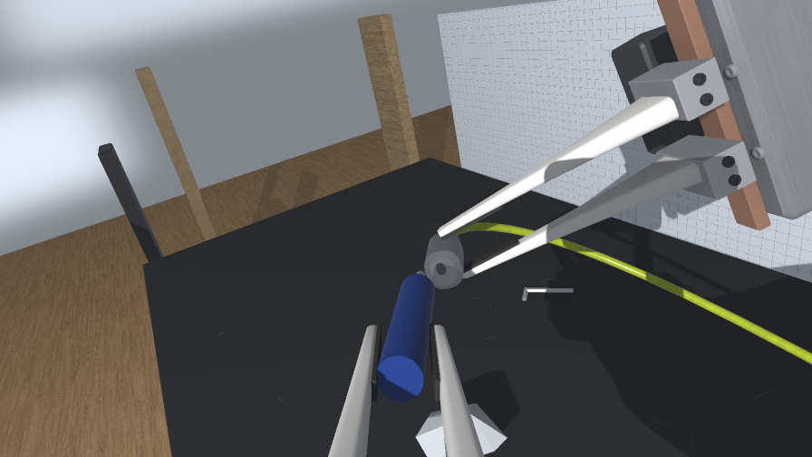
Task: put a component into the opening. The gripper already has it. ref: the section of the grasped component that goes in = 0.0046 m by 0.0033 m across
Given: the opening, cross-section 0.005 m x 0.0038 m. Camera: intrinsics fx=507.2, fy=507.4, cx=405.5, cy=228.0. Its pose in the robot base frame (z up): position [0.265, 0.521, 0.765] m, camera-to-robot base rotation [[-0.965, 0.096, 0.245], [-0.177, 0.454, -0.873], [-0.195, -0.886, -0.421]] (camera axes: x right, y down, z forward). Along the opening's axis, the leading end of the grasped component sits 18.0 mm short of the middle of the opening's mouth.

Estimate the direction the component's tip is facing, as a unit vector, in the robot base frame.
[0.10, -0.98, -0.15]

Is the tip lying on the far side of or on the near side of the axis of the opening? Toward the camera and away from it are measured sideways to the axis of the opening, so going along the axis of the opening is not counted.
near side

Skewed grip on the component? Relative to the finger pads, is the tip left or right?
right

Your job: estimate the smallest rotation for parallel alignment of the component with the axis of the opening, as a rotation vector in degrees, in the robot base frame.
[0, 0, 0]

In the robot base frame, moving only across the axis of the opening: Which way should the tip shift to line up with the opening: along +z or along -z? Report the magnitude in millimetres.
5.3 mm -z

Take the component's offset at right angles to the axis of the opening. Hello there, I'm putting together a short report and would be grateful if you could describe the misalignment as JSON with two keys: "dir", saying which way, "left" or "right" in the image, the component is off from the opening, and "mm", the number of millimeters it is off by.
{"dir": "left", "mm": 6.8}

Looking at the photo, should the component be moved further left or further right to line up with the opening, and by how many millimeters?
Further right, 6.8 mm

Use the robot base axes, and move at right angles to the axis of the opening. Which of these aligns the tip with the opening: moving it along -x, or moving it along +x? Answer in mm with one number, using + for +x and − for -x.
-5.5

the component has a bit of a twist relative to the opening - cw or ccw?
cw
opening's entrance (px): [440, 268]
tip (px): [420, 276]
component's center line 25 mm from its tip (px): [414, 308]
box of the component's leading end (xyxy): [416, 270, 425, 282]
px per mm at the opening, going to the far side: 2.4
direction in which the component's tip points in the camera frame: [0.11, -0.30, 0.95]
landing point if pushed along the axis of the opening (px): [424, 258]
